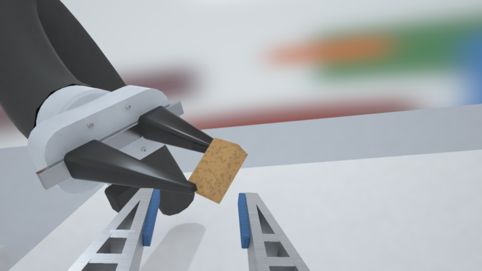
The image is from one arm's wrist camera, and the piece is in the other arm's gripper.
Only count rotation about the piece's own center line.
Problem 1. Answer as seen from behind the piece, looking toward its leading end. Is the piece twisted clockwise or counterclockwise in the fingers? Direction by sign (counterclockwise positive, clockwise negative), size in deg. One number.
-30
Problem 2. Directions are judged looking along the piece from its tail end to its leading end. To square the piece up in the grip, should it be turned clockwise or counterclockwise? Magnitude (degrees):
30° counterclockwise
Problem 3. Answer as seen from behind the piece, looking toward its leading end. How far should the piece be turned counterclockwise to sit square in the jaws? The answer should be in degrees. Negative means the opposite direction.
30
